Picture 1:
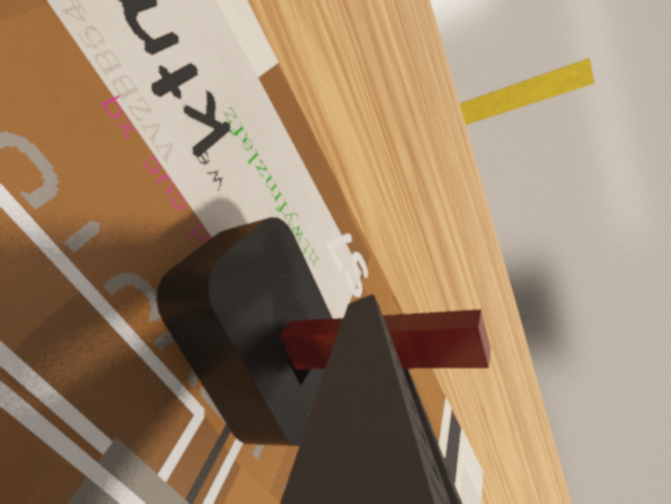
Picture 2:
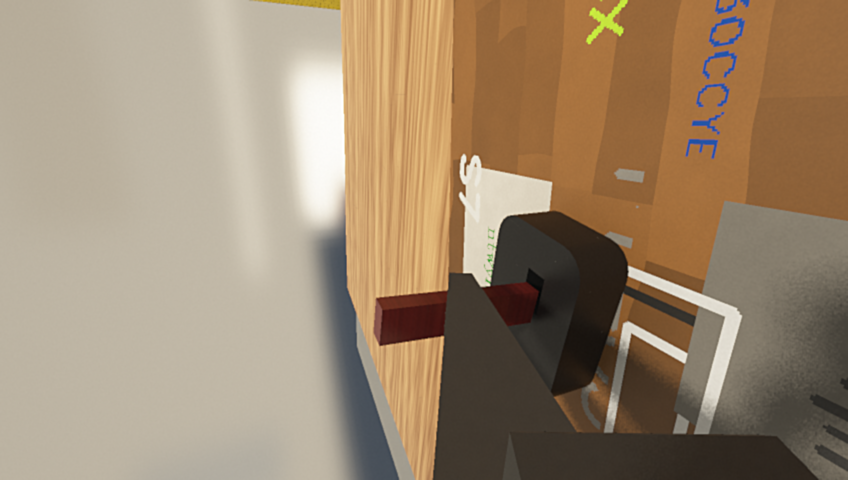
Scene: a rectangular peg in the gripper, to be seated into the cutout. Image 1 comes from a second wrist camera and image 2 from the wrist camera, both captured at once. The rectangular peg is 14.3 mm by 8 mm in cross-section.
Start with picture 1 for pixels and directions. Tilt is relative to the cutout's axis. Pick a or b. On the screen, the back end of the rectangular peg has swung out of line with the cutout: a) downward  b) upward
a
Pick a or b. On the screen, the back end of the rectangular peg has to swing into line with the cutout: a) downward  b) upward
b
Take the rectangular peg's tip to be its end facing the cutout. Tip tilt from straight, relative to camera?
3° toward the camera.
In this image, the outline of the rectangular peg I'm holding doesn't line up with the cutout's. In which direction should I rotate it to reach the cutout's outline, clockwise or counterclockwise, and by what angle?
Clockwise, 3°.
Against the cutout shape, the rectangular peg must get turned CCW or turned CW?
CW
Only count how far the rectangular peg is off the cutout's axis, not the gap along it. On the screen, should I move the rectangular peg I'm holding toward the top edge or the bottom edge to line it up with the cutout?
bottom
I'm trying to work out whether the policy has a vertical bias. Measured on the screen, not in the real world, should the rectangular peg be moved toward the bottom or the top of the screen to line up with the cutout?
Bottom
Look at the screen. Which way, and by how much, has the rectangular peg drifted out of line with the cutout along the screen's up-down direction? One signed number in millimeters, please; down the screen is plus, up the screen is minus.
-4.4 mm
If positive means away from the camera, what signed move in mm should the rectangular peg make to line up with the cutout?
+3.1 mm
